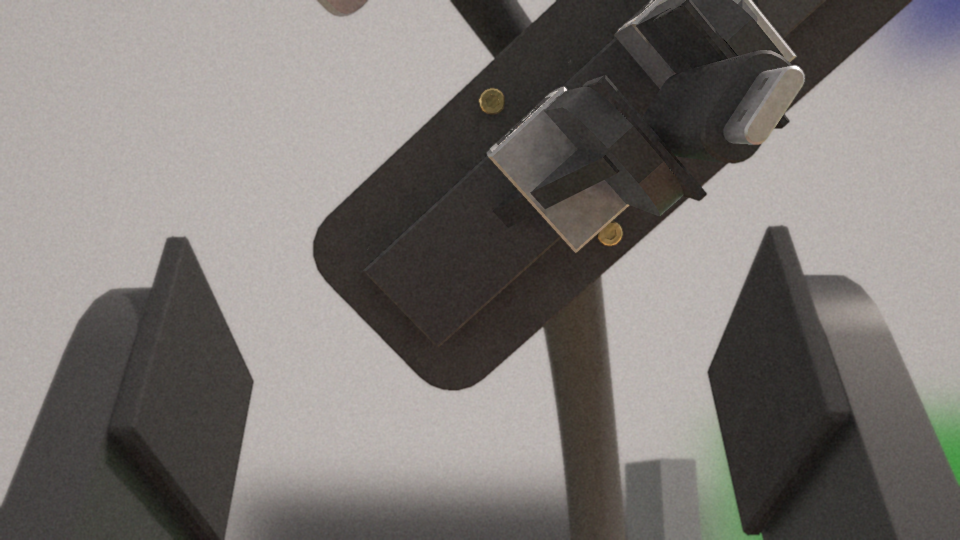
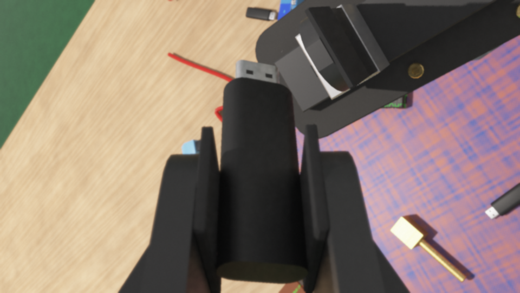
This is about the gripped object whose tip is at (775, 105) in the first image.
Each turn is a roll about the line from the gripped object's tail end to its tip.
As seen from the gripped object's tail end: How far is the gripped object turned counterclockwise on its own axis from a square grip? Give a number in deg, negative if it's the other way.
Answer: -16
